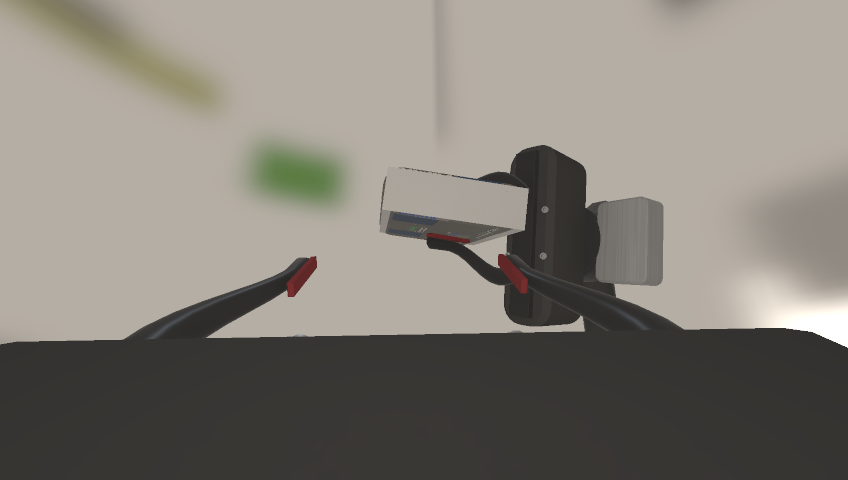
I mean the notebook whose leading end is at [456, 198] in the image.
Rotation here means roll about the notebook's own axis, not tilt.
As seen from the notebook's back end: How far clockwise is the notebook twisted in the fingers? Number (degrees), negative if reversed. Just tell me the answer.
-3
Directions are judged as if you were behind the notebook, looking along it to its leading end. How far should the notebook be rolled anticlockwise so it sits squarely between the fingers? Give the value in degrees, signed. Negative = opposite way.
-3
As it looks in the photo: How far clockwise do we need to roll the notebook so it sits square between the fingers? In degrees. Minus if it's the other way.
-3
